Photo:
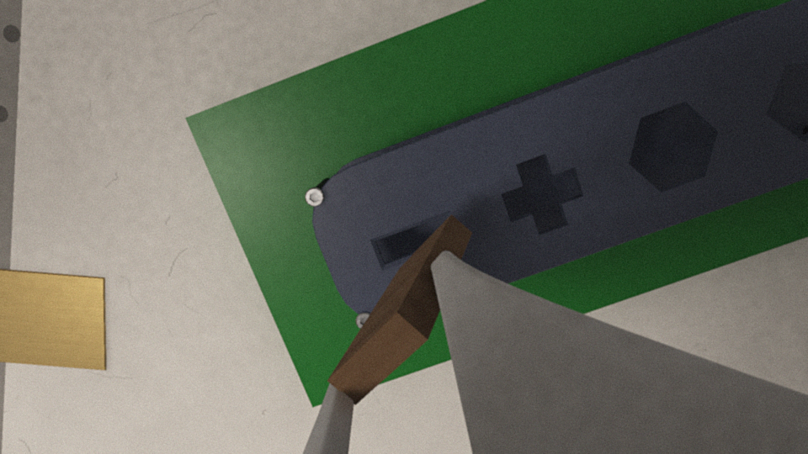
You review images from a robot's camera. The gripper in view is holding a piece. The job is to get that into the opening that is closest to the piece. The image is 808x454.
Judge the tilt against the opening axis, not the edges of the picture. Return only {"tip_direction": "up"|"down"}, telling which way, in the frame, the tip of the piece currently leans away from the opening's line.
{"tip_direction": "up"}
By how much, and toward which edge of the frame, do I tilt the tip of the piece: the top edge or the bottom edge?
10° toward the bottom edge
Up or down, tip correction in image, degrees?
Down 10°
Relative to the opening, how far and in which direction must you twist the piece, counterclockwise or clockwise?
Twist it 29° clockwise.
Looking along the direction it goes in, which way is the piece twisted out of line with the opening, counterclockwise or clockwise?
It's twisted 29° counterclockwise out of line.
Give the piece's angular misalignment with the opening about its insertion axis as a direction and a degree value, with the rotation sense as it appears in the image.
anticlockwise 29 deg
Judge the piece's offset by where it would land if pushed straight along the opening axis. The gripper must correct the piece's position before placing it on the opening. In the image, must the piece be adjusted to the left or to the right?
To the left
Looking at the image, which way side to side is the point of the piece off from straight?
Right
